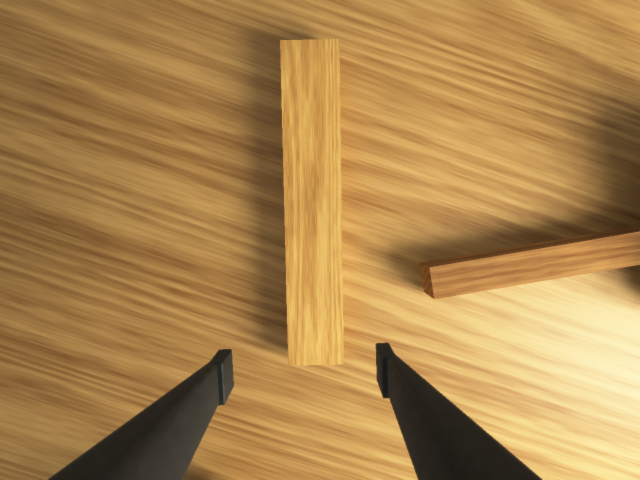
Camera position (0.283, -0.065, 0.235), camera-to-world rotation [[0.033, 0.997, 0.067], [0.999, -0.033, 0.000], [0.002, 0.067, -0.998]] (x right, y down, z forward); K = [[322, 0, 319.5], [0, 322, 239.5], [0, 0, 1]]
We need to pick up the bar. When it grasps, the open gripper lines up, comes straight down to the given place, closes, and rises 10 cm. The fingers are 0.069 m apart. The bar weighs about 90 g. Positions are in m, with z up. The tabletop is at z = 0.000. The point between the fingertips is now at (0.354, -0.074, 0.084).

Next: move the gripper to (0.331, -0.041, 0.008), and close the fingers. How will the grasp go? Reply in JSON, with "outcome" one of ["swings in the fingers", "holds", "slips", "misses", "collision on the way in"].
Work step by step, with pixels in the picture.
Open fingertips: (307, 285) and (403, 282)
Their height above the table: 0.008 m
Way in: a finger hits the bar at (298, 302).
Answer: {"outcome": "collision on the way in"}
